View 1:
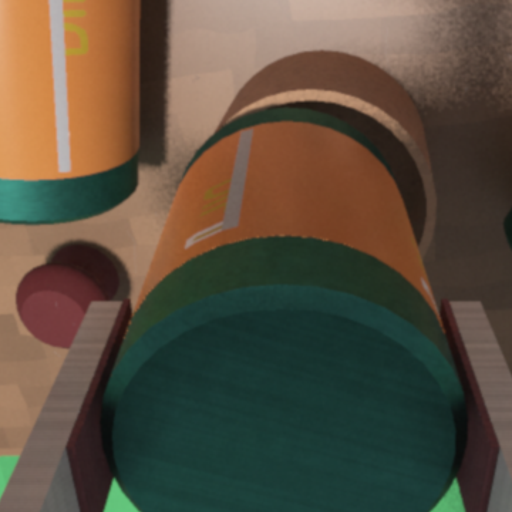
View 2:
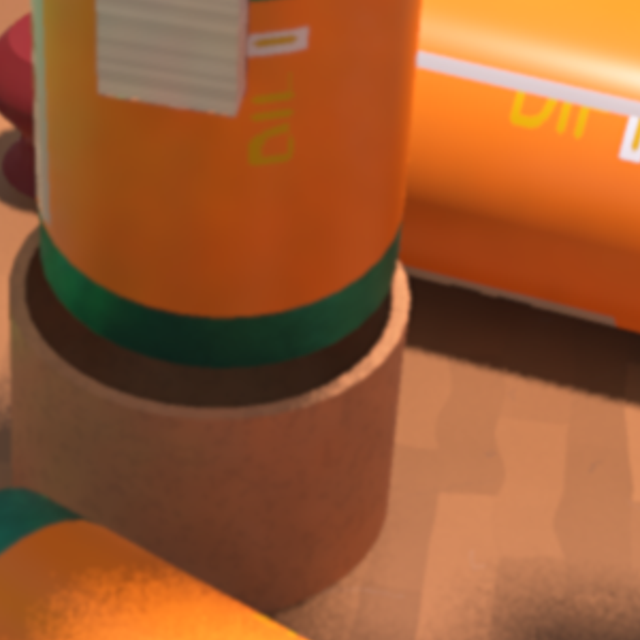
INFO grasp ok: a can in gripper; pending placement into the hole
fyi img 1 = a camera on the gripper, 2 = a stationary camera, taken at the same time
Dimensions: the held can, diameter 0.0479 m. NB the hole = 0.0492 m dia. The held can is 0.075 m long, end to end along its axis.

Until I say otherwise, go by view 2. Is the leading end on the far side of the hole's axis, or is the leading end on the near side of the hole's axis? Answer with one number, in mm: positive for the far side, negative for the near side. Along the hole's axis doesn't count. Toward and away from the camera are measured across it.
4.8
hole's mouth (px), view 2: (209, 288)
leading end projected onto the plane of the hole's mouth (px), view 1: (289, 212)
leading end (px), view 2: (219, 252)
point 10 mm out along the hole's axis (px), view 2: (211, 227)
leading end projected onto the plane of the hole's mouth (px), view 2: (219, 266)
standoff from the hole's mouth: 2.4 mm
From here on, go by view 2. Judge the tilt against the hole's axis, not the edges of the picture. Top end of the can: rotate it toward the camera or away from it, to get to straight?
Away
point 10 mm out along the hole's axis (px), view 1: (308, 234)
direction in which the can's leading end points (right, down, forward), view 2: [-0.03, 0.65, 0.76]
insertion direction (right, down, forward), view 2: [-0.04, 0.71, 0.70]
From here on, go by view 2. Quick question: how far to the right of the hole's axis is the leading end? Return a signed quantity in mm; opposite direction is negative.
1.2
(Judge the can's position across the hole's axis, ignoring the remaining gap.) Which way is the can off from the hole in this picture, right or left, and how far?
Right, 1.2 mm
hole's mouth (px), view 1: (312, 214)
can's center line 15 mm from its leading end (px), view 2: (221, 166)
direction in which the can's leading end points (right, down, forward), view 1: [0.00, -0.54, 0.84]
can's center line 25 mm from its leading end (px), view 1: (287, 271)
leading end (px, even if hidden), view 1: (288, 216)
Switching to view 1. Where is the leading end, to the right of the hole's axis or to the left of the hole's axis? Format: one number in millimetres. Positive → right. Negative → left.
-4.9
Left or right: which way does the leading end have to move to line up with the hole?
right
